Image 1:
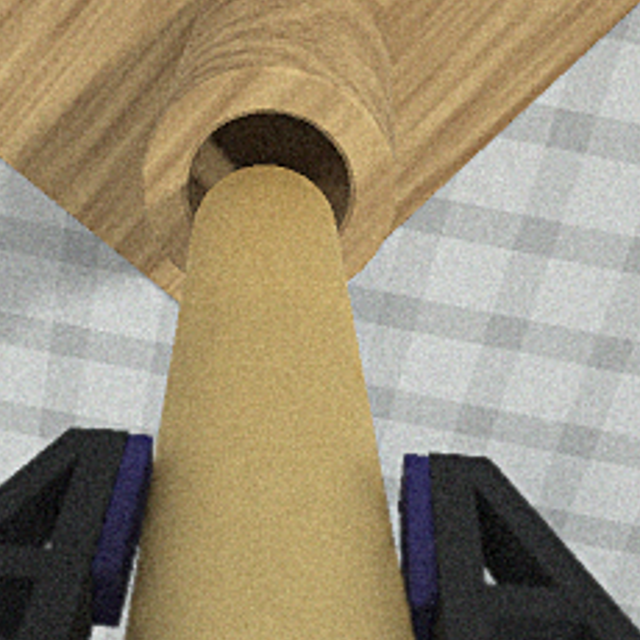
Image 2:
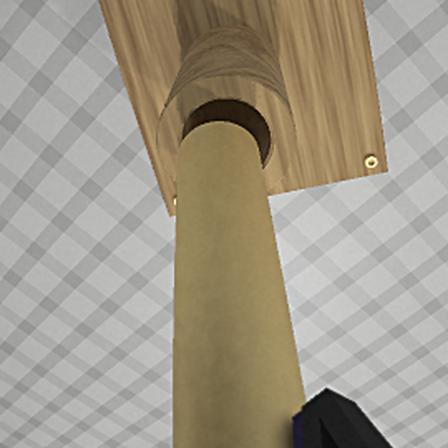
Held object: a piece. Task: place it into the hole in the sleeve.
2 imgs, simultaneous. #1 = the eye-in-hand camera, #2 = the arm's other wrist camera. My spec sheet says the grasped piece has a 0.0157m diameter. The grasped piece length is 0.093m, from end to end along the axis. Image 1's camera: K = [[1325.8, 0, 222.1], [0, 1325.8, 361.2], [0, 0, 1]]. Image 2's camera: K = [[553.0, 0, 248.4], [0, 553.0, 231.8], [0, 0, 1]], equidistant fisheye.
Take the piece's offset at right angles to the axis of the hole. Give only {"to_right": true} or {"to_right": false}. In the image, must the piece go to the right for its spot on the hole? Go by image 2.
{"to_right": true}
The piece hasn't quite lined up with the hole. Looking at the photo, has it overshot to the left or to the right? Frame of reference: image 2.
It has overshot to the left.
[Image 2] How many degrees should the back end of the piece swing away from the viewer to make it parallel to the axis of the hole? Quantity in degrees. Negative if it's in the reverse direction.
-7
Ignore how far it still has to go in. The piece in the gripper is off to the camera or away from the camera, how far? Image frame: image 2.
To the camera, 1 mm.
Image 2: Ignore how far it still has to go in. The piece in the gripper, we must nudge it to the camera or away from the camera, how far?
Away from the camera, 1 mm.
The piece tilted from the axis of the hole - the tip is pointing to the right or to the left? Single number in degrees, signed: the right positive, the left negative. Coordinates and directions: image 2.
-5
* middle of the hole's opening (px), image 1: (267, 192)
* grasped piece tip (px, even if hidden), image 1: (264, 231)
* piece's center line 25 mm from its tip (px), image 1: (265, 308)
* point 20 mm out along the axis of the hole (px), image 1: (255, 270)
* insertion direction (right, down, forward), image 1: [0.09, -0.50, 0.86]
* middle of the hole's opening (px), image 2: (226, 142)
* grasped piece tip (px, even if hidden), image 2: (218, 153)
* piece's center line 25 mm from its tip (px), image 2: (224, 234)
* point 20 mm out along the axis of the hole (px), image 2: (222, 185)
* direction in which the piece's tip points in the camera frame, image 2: [-0.08, -0.63, 0.77]
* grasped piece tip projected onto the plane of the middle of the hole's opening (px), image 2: (219, 138)
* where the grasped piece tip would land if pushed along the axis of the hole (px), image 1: (268, 204)
